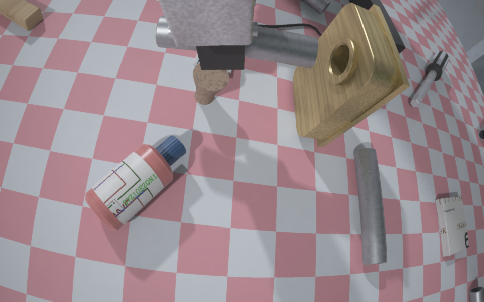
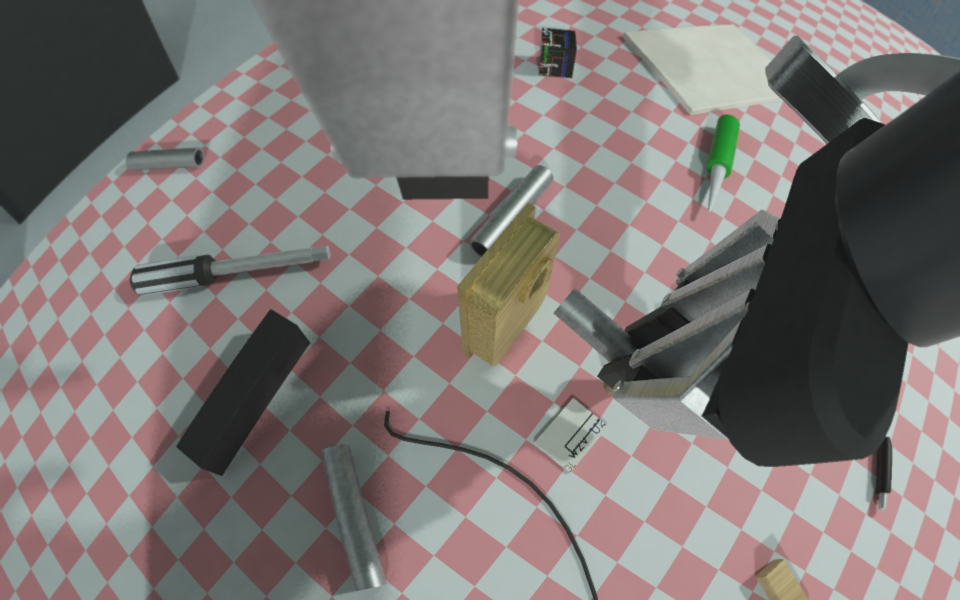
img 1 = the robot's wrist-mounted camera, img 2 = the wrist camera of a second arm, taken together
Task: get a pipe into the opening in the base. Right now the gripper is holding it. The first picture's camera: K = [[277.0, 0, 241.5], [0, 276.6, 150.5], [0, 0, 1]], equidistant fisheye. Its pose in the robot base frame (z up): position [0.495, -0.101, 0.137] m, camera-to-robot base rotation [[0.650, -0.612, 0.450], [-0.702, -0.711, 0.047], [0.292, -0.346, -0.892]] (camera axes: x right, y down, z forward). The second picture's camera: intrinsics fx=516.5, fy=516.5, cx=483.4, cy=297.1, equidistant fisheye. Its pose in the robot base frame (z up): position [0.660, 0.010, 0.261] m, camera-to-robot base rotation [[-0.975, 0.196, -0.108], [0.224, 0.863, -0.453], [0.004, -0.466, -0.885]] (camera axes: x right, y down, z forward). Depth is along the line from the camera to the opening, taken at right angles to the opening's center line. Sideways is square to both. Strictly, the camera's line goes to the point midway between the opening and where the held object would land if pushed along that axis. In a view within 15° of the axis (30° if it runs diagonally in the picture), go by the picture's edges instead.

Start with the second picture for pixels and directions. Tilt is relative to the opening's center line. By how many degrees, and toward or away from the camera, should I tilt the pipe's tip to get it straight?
7.2 degrees, away from the camera.

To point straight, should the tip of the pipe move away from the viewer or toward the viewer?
away

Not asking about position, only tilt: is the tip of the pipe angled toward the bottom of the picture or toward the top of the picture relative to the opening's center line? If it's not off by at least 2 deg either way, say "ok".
Up

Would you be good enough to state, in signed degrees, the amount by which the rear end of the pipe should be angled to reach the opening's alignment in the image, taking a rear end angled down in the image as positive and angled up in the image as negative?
-9.3°
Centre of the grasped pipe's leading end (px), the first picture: (312, 53)
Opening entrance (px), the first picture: (338, 59)
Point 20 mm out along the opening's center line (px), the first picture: (302, 48)
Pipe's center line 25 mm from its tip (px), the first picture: (260, 43)
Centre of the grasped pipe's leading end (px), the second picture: (563, 300)
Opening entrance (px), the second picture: (539, 282)
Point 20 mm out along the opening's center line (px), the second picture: (576, 305)
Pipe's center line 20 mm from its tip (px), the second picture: (597, 329)
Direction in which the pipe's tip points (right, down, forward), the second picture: [-0.75, -0.65, 0.13]
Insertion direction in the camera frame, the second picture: [-0.82, -0.51, 0.27]
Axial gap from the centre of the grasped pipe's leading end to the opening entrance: 1.38 cm
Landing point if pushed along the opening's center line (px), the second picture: (538, 284)
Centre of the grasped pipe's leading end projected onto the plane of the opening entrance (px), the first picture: (337, 60)

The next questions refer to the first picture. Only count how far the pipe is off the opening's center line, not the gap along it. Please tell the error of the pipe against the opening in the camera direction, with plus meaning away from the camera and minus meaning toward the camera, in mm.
+1.3 mm

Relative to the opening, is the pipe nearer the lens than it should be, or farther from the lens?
Farther
